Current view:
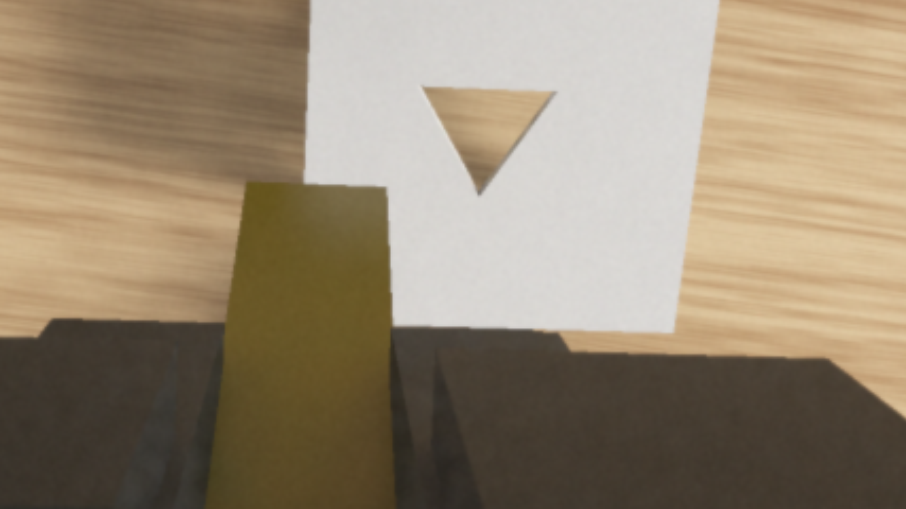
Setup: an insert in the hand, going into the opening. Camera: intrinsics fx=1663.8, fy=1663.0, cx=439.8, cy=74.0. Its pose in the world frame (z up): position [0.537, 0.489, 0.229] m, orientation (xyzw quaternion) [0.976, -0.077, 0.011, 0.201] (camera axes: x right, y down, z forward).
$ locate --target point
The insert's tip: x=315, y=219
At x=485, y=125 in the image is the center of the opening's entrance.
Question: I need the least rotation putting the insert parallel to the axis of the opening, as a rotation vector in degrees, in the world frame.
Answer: [2, 0, 0]
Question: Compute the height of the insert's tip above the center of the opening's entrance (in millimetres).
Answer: 23.3
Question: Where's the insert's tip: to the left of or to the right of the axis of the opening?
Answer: left
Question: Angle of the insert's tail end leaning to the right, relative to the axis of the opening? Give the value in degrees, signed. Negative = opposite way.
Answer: 0
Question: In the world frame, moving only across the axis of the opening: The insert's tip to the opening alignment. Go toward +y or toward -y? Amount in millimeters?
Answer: 3.9 mm -y
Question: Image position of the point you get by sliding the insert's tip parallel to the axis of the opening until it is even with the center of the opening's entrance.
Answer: x=319, y=118
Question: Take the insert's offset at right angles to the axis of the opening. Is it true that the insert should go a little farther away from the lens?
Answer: Yes
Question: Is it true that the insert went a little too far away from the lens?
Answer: No
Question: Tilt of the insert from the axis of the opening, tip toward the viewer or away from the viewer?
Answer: away
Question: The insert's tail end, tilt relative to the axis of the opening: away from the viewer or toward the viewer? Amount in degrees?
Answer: 2° toward
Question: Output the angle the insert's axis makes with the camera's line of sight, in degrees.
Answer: 26
